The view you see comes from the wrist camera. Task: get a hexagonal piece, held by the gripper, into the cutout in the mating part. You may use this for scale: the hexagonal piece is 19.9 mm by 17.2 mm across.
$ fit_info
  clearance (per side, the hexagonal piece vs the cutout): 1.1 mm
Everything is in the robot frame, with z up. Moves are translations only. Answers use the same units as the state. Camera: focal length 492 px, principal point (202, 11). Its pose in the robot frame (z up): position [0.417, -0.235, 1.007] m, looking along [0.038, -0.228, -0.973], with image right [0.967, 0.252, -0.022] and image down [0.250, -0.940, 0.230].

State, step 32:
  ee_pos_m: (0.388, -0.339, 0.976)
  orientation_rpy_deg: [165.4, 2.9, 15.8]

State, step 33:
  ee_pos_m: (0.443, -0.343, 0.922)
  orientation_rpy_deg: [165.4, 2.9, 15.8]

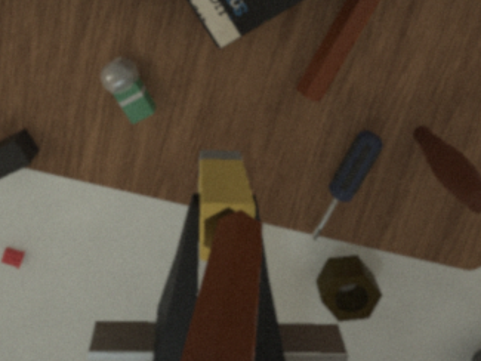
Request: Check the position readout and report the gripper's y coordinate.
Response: -0.343
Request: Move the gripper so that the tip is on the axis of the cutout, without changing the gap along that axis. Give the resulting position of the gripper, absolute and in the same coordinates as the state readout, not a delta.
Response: (0.441, -0.350, 0.923)
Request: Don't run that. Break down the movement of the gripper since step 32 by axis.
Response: (0.055, -0.004, -0.054)
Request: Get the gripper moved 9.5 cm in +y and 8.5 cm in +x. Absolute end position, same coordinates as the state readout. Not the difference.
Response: (0.528, -0.248, 0.922)
